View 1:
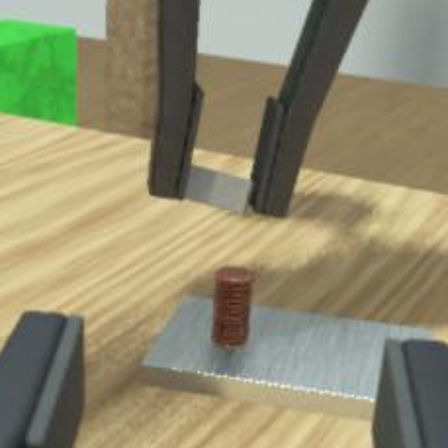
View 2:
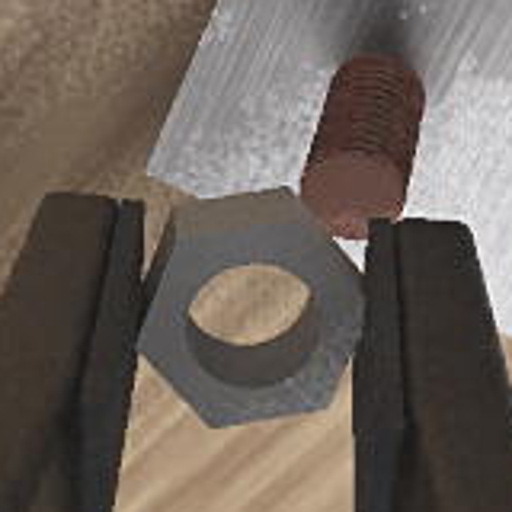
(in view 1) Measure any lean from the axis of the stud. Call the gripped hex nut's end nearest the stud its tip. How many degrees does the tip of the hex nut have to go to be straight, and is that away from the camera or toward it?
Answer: 17°, away from the camera
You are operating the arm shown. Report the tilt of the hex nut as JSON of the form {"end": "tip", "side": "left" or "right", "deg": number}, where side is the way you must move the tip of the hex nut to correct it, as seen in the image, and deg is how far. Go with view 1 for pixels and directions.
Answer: {"end": "tip", "side": "right", "deg": 12}
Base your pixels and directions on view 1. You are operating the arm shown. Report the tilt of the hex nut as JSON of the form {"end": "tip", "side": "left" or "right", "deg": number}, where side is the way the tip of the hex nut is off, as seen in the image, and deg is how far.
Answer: {"end": "tip", "side": "left", "deg": 12}
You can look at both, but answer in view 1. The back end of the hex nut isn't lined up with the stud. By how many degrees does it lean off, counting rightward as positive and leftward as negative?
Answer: +12°
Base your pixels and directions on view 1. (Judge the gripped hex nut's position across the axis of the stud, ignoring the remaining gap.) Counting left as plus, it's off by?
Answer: 8 mm
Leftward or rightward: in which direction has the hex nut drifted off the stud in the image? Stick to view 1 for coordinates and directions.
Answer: Leftward
